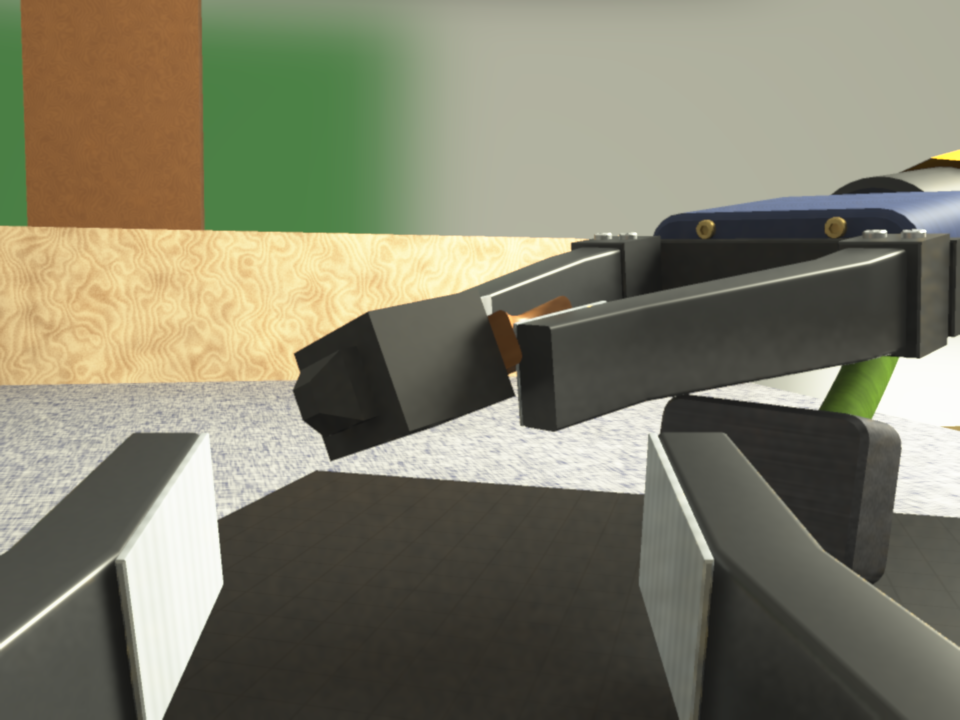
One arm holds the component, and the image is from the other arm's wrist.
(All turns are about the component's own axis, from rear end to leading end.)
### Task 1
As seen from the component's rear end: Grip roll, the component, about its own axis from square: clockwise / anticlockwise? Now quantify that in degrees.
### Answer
22° clockwise
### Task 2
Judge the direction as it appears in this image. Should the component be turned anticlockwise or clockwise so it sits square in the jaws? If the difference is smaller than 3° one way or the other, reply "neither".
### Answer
clockwise
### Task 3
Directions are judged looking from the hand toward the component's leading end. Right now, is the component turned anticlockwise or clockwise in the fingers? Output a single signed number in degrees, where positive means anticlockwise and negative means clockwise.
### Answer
-22
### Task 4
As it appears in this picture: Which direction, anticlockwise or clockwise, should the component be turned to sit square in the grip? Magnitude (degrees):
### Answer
22° clockwise
